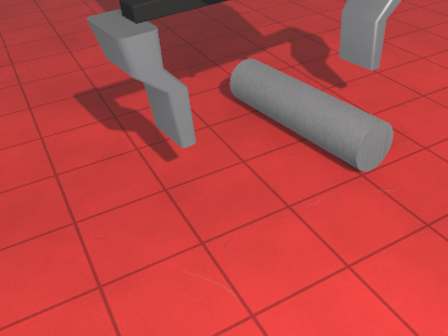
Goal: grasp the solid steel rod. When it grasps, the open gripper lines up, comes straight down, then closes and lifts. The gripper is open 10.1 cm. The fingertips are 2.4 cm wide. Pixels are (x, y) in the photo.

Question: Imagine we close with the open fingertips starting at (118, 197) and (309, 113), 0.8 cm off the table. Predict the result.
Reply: A finger hits the solid steel rod on the way in.
